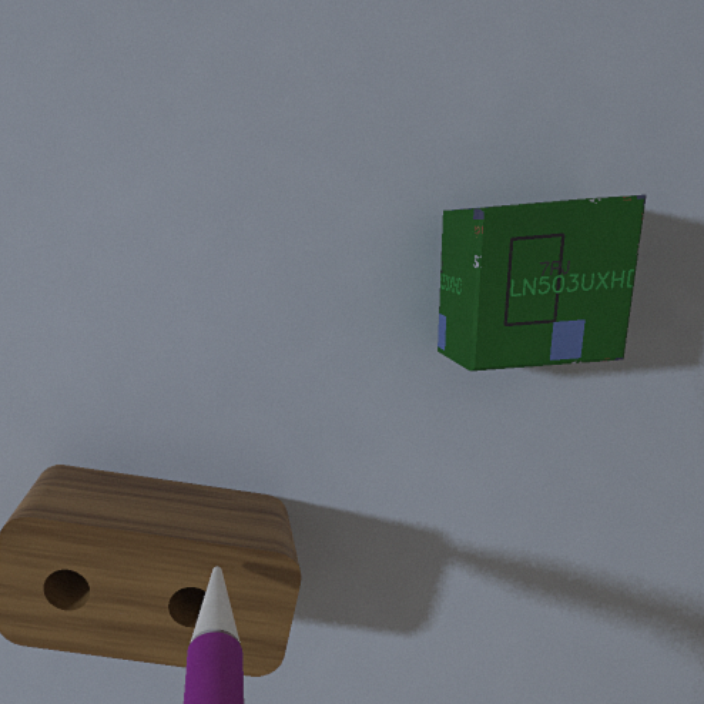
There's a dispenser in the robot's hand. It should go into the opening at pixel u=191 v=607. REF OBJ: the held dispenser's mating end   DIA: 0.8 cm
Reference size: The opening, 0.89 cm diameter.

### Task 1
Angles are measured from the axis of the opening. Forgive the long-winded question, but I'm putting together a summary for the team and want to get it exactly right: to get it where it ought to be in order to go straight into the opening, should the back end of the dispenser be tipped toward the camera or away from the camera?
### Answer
Toward
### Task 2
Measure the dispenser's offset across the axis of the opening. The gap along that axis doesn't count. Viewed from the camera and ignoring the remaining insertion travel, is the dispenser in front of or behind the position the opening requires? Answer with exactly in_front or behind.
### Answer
in_front
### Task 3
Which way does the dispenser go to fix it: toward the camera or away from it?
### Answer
Away from the camera, 10.5 mm.
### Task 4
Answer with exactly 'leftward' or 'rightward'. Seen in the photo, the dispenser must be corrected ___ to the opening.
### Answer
leftward
